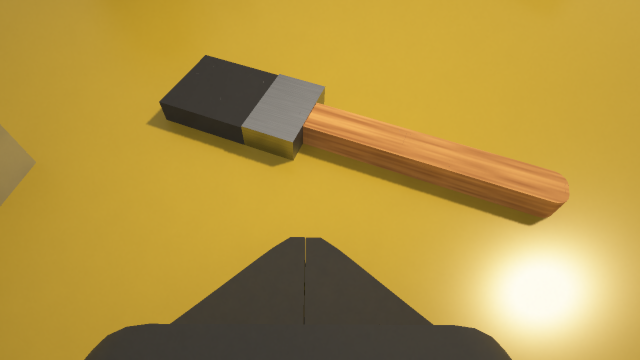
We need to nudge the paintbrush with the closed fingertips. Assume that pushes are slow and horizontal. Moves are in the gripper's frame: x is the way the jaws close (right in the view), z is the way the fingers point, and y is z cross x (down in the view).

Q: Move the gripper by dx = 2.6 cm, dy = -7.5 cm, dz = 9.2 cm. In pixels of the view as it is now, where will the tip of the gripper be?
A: (353, 65)

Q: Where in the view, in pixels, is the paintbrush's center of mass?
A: (320, 125)

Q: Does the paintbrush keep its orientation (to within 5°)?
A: No

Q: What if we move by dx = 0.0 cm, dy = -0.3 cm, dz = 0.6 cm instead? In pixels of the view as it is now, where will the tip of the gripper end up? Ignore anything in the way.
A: (305, 237)

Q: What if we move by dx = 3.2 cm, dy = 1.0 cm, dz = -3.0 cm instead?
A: (405, 323)

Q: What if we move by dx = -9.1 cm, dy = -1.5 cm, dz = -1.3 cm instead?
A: (28, 222)

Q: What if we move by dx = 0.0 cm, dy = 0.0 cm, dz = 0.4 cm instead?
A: (305, 247)

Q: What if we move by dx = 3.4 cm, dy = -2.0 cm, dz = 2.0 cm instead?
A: (386, 188)

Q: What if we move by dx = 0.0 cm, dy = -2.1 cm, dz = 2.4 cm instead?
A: (306, 182)
